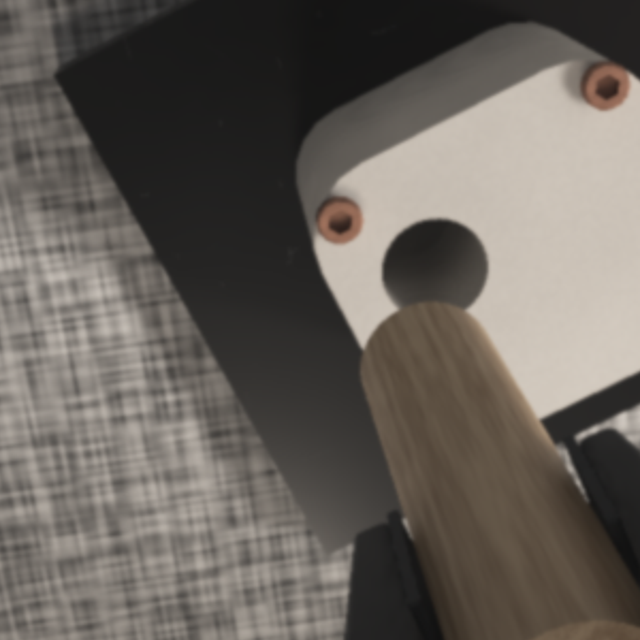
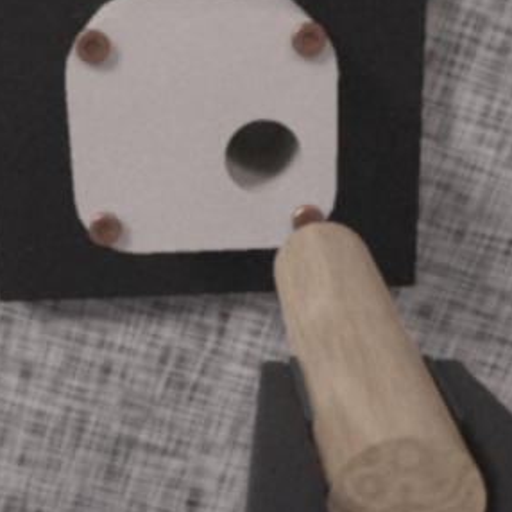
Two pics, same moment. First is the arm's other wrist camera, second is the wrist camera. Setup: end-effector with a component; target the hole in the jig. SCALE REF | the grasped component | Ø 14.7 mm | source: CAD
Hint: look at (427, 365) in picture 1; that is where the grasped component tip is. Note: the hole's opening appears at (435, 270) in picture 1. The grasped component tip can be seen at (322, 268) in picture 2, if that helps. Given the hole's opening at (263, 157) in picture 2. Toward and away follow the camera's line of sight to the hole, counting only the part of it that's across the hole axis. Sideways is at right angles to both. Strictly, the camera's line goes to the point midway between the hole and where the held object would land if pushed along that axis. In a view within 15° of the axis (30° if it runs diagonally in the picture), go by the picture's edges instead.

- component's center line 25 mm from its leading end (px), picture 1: (473, 466)

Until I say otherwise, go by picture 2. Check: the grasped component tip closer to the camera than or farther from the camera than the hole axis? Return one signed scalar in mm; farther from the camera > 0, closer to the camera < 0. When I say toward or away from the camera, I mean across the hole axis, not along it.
7.6

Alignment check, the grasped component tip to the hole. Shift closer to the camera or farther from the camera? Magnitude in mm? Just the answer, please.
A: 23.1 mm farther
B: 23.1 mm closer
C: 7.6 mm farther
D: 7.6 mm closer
D

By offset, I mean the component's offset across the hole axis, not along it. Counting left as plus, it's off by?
-3.6 mm

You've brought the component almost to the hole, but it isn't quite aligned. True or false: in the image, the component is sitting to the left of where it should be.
False
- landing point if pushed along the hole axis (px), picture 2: (293, 187)
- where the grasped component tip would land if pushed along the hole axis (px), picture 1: (379, 251)
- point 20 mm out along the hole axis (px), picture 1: (460, 318)
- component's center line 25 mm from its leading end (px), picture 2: (346, 336)
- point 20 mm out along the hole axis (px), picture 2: (272, 186)

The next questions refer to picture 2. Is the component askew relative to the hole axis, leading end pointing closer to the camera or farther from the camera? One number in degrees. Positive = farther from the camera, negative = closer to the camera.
0.8
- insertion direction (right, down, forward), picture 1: [-0.07, -0.32, 0.95]
